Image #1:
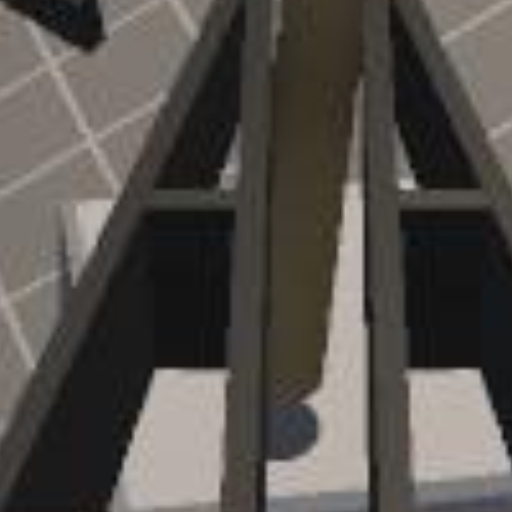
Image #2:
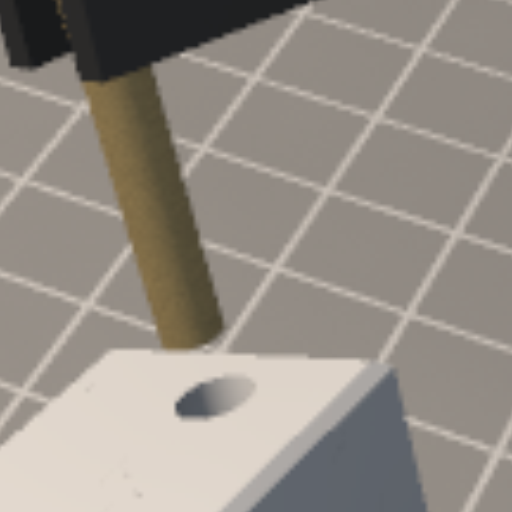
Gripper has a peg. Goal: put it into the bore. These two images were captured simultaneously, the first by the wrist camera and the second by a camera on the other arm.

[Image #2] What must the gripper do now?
It's lined up and straight, so slide it straight in.
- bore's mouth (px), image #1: [272, 425]
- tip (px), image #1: [285, 374]
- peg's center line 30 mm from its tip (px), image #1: [314, 94]
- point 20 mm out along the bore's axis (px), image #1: [290, 255]
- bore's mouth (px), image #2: [214, 397]
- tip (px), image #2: [192, 335]
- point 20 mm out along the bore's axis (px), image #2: [157, 200]
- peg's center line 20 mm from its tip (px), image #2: [133, 130]
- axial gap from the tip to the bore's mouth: 0.006 m
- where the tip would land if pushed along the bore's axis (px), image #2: [210, 396]
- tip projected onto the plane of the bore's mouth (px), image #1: [280, 426]
